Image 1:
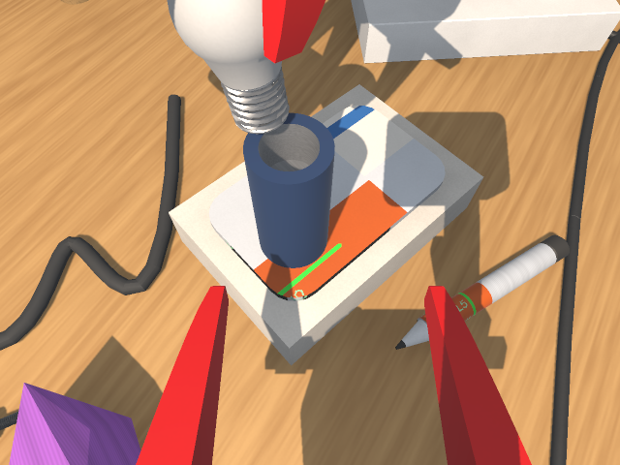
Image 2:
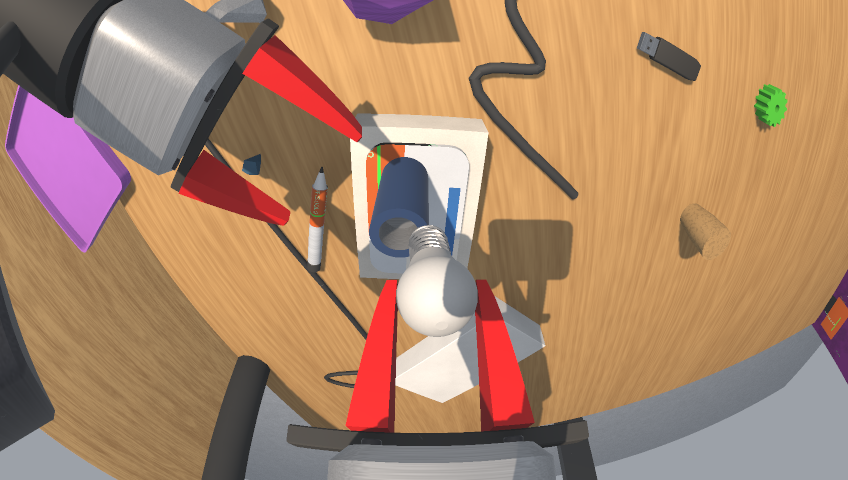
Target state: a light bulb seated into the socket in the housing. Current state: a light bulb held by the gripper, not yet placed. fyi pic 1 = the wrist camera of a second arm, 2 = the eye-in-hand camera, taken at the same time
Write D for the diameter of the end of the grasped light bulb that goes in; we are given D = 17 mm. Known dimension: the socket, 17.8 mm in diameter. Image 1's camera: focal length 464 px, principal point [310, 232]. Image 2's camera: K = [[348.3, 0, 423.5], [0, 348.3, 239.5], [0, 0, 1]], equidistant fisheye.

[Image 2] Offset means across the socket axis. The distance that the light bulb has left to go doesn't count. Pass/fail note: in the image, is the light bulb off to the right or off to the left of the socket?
Off to the right

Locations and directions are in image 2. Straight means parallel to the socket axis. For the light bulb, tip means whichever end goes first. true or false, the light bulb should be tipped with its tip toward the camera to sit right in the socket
true

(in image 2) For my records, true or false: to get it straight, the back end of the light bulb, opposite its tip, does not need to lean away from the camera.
False

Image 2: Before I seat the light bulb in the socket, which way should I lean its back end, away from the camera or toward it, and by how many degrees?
Away from the camera, by 4 degrees.

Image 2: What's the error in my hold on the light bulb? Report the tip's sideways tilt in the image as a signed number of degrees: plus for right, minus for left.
-5°

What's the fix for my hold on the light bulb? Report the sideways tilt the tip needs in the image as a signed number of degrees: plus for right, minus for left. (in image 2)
5°

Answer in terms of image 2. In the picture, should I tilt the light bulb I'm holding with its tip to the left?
No
